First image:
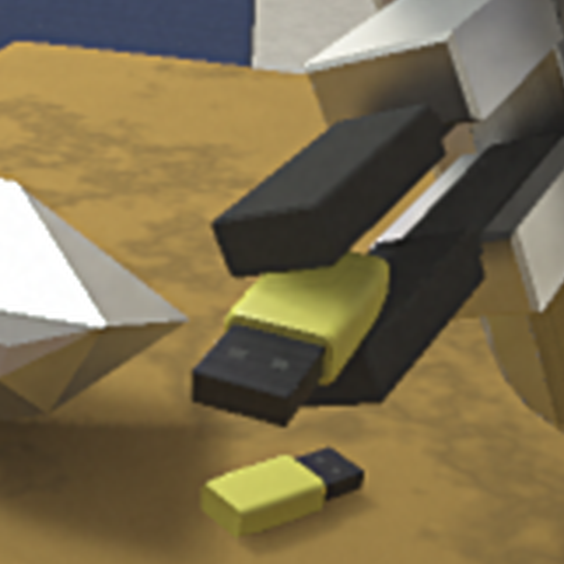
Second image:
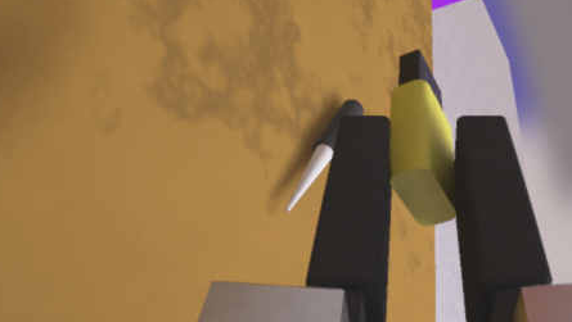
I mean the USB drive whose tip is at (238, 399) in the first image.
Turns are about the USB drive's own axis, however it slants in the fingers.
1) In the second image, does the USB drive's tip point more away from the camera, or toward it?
away
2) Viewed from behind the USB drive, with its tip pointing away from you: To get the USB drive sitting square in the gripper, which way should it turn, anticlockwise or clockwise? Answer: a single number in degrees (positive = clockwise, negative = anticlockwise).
+24
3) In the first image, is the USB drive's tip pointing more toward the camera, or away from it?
toward
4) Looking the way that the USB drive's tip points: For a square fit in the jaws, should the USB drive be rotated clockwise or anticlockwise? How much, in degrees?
24° clockwise
